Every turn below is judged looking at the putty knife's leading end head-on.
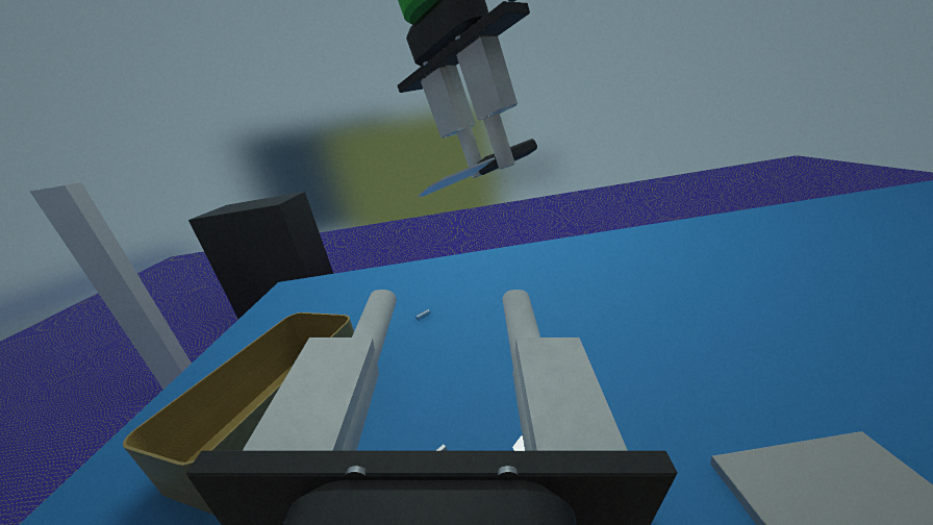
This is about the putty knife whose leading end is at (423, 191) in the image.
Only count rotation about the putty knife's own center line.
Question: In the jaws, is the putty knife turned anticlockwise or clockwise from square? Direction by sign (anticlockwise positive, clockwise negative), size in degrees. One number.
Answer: 13.1
